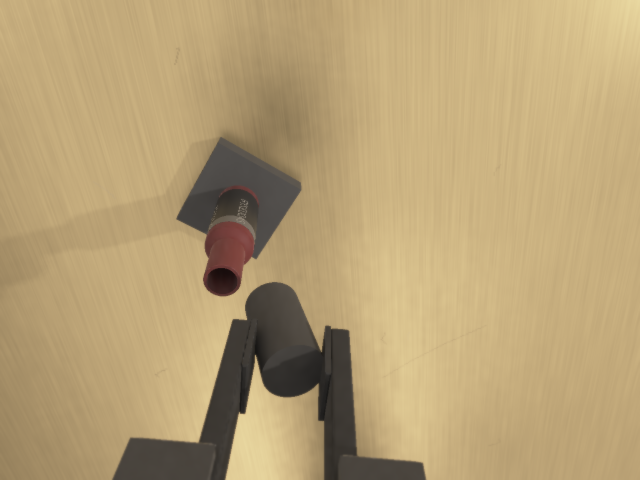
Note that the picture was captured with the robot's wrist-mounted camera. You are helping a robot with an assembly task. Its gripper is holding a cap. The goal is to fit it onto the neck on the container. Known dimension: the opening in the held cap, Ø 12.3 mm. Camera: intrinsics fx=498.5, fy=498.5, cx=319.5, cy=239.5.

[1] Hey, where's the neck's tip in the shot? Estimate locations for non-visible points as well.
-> (222, 281)
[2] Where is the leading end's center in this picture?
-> (271, 305)
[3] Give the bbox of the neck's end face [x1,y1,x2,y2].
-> [203, 264, 240, 296]
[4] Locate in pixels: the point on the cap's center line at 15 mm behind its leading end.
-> (282, 335)
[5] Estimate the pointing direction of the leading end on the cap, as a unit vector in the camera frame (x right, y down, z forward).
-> [-0.26, -0.42, 0.87]
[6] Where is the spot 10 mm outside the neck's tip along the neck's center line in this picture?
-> (218, 299)
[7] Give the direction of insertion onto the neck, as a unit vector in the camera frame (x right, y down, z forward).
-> [-0.06, -0.45, 0.89]
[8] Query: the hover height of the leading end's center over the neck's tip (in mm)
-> 8.7
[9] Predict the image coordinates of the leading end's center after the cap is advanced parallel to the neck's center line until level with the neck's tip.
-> (272, 288)
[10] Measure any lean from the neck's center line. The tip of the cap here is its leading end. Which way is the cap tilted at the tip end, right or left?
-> Left
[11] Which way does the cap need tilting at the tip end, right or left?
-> Right
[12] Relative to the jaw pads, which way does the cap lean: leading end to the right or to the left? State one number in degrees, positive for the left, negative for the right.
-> 16
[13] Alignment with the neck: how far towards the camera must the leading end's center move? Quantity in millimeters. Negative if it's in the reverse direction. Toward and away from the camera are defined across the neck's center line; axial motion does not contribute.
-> 0.6
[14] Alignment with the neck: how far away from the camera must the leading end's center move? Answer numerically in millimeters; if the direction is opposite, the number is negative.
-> -0.6
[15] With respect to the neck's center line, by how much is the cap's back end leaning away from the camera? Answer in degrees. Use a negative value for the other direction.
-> -3
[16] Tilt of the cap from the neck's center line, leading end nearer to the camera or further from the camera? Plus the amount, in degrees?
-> 3° further
